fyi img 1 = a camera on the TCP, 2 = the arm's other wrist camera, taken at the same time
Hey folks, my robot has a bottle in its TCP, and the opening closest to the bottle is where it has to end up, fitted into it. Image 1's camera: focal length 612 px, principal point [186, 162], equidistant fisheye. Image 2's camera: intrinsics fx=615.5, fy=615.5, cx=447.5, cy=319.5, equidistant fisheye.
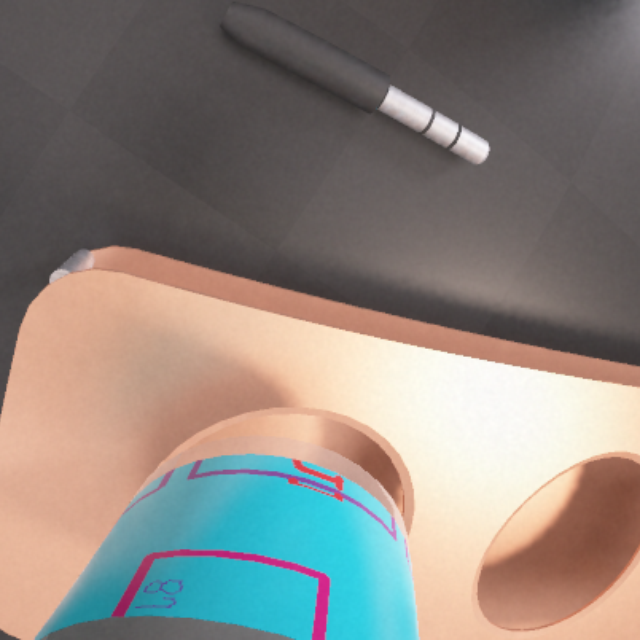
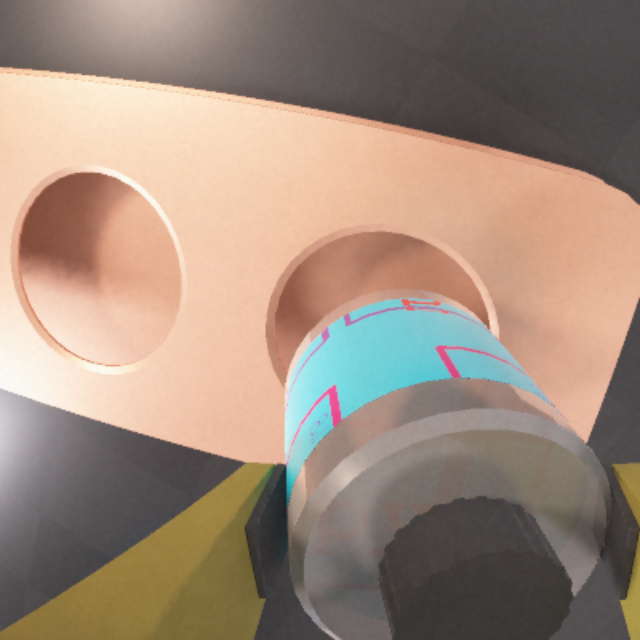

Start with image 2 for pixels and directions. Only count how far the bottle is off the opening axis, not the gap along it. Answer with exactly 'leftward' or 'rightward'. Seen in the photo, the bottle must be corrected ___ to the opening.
leftward

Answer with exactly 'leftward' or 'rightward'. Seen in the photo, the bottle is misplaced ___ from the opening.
rightward

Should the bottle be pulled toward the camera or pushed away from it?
pulled

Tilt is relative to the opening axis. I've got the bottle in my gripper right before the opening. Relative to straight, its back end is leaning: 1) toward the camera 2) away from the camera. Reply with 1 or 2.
1

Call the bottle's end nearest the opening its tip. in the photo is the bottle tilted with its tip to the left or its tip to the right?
left
